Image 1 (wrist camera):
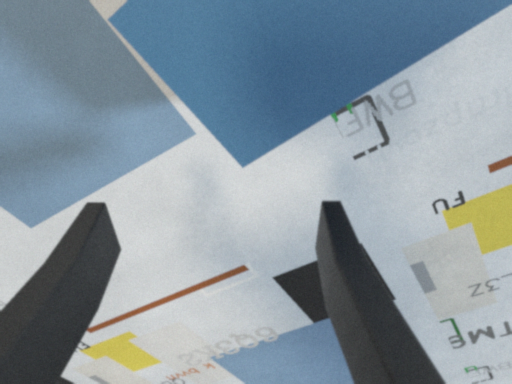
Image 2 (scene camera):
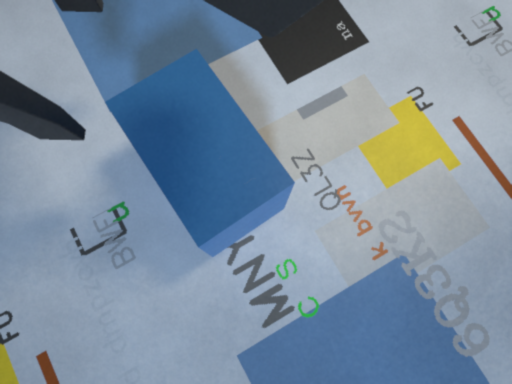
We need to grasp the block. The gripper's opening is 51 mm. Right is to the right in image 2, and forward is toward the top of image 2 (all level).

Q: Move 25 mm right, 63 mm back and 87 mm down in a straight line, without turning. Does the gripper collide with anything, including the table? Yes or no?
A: Yes
